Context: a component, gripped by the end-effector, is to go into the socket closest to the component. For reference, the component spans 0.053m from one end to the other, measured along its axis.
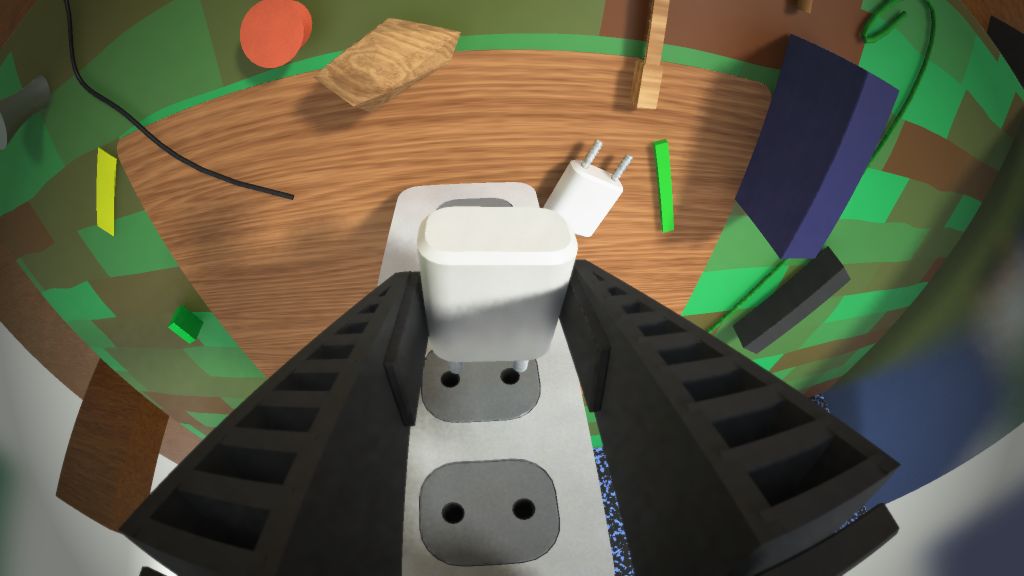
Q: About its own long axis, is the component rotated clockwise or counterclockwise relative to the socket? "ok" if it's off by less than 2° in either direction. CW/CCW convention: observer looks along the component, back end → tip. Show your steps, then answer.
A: Across its tip, its midline runs from (449, 368) to (526, 366)
Matched to the socket, that would run from (449, 368) to (526, 366)
So it's rolled about 0°
=> ok

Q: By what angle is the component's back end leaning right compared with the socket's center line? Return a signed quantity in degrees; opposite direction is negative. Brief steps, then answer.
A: Tip at (488, 367)
50 mm back along its center line: (497, 237)
If it were straight, that would be at (484, 238)
The difference has a component of 13.6 px right
At about 5.0 px/mm, that's 13.6 / 5.0 = 2.7 mm
Its back end leans asin(2.7 / 50) = 3° that way, so its tip points left
=> +3
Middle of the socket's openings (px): (480, 377)
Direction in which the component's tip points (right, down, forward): [-0.09, 0.67, 0.73]
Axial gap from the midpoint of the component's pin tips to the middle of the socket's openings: 7.2 mm
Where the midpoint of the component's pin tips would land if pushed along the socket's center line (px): (488, 379)
